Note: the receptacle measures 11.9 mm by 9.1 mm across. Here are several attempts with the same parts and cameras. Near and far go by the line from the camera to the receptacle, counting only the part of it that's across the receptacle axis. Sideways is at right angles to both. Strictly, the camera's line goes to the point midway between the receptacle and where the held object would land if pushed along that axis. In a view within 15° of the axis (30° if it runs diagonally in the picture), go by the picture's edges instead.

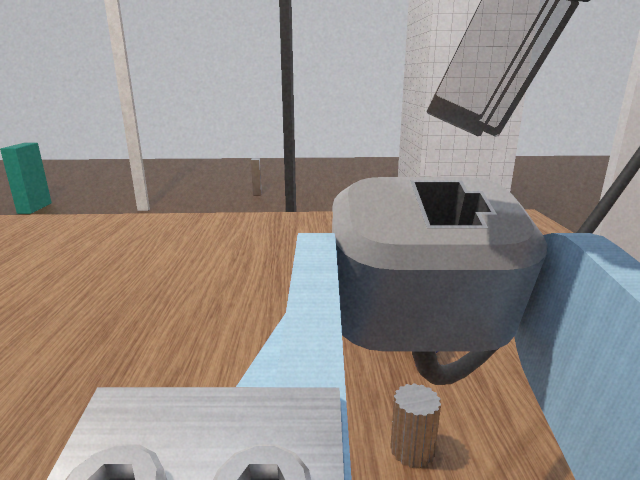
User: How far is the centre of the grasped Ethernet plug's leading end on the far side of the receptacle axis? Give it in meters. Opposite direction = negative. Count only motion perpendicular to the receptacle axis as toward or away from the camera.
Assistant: -0.001

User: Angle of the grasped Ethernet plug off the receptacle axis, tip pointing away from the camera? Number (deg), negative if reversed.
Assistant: -6

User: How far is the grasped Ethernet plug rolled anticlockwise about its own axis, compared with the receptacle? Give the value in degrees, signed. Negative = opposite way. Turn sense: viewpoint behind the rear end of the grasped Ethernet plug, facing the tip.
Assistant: -20

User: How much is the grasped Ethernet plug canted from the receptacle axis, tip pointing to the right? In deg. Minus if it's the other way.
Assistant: -18

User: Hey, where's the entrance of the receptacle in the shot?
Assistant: [445, 202]

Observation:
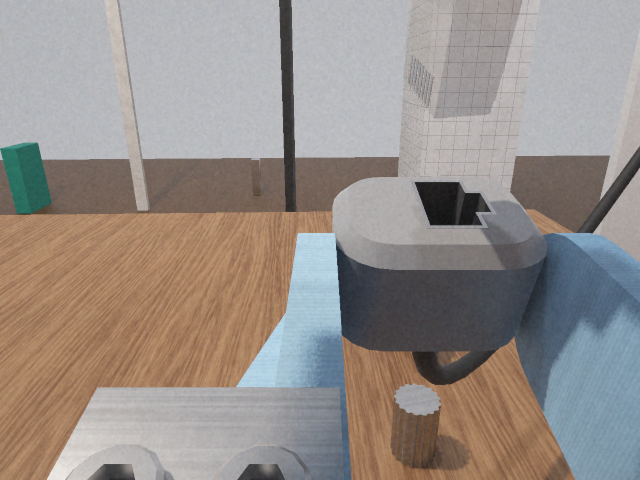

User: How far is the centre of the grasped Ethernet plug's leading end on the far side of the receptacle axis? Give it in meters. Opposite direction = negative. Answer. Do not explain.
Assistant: -0.001

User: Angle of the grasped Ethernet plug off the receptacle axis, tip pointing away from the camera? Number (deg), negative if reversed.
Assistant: +5

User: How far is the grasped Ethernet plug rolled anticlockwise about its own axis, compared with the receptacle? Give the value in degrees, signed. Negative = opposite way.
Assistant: +9

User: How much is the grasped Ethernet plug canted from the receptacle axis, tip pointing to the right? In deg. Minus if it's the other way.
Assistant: -2

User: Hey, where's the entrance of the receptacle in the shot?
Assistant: [445, 202]

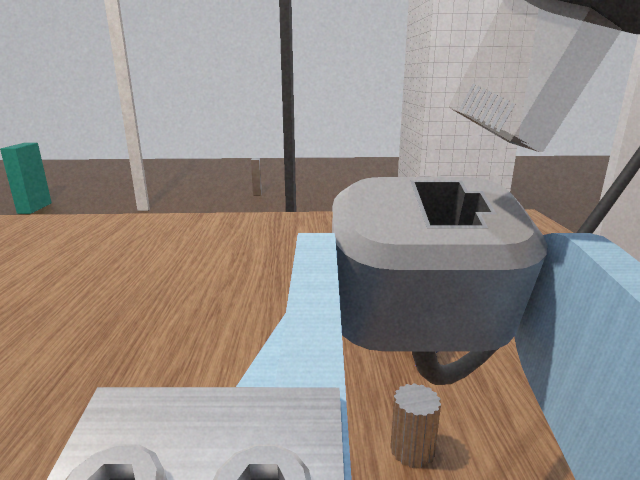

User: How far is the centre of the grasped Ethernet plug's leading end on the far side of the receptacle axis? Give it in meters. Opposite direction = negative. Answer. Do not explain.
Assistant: +0.002

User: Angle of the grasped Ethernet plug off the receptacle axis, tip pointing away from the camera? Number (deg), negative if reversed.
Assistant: -14

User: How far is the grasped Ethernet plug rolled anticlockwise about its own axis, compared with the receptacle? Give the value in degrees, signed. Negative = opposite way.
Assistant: +24

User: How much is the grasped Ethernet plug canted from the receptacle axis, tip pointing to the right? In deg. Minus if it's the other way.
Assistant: -17

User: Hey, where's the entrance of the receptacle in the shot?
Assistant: [445, 202]

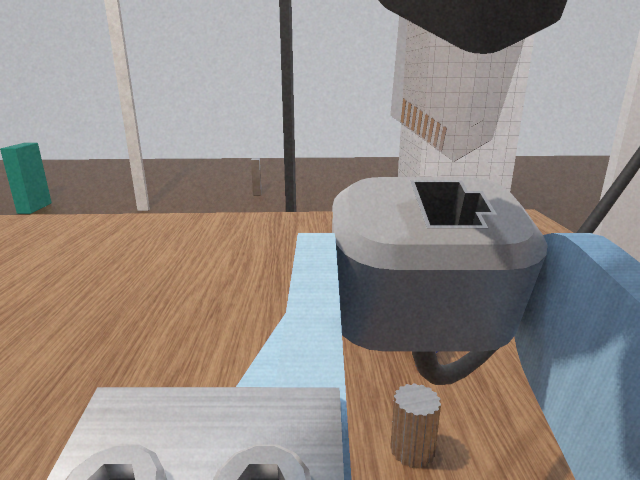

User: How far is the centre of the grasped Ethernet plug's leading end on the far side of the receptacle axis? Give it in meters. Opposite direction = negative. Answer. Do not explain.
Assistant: 0.000

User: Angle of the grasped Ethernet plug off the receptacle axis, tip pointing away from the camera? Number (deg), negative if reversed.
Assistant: +17

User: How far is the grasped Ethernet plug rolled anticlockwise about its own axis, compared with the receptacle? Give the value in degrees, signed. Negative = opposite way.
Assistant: +34

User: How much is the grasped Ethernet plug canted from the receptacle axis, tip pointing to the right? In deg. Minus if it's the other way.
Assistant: -2

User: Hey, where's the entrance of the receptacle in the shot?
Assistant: [445, 202]

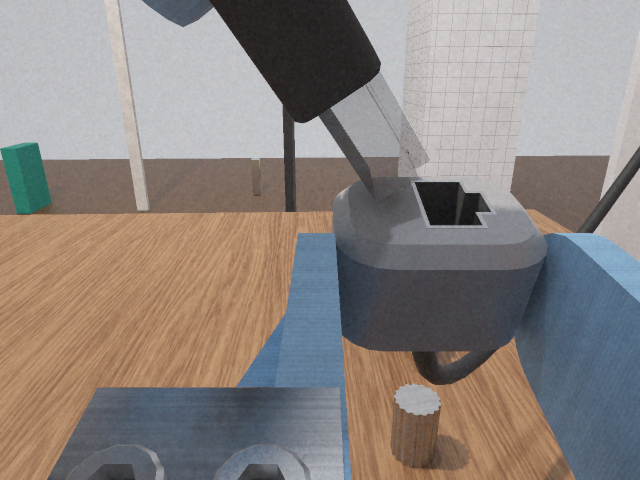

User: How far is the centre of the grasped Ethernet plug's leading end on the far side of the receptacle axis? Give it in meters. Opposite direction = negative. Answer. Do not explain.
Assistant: +0.002

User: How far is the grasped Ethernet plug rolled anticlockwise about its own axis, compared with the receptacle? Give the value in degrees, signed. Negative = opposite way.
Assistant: 0

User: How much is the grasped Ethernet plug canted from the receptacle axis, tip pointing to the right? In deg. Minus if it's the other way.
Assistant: +33

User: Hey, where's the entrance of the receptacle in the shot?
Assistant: [445, 202]

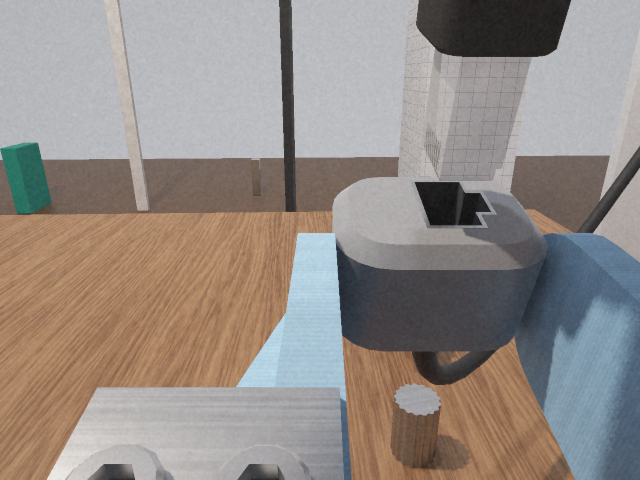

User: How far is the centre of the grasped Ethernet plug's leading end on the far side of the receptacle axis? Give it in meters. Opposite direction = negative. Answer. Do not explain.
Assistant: 0.000

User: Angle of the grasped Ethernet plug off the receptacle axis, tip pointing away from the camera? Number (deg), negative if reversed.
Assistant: 0

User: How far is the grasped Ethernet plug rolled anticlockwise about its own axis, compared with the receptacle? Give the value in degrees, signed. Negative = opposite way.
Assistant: 0

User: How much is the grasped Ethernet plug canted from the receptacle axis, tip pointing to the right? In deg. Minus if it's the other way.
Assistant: 0

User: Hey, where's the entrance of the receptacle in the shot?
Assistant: [445, 202]

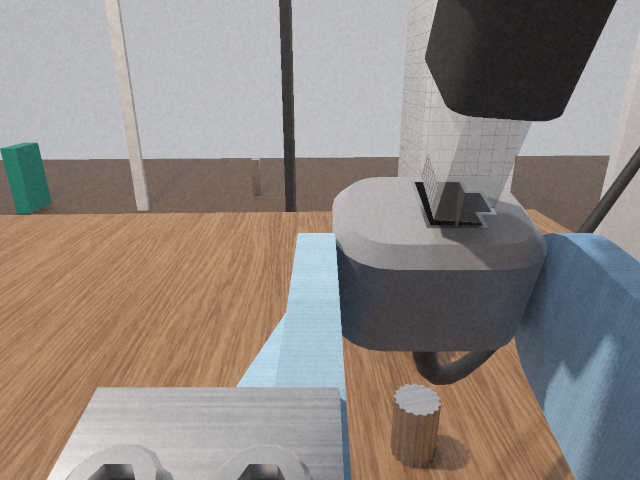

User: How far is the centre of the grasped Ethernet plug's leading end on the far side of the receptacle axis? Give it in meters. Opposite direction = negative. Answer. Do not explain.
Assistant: -0.002

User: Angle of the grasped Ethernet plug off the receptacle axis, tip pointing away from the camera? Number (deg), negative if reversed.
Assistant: +5

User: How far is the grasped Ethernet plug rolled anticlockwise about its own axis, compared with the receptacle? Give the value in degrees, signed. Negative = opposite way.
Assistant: 0

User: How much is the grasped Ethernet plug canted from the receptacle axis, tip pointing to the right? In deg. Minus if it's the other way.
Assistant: -6

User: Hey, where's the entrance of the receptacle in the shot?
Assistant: [445, 202]

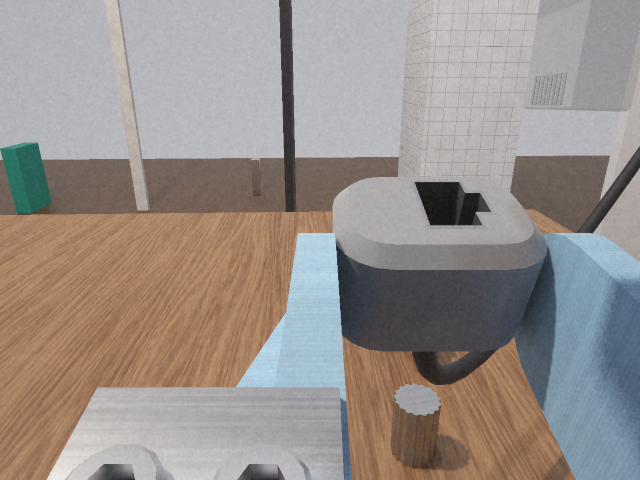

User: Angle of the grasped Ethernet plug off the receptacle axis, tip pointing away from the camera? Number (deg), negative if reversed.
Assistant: -18

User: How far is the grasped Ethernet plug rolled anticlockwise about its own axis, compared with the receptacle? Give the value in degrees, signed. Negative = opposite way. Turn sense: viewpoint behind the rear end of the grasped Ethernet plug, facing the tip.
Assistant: 0

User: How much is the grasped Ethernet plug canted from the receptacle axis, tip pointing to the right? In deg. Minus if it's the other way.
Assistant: +6

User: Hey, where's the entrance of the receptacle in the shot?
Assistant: [445, 202]
